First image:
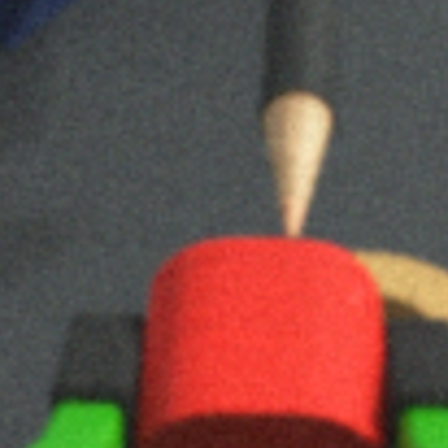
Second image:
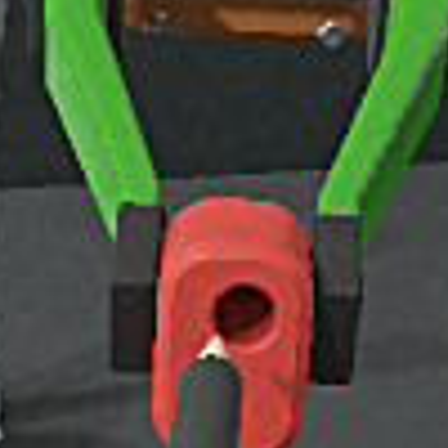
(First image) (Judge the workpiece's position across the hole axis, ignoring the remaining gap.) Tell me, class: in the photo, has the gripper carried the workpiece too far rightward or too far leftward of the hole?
It has carried it too far rightward.
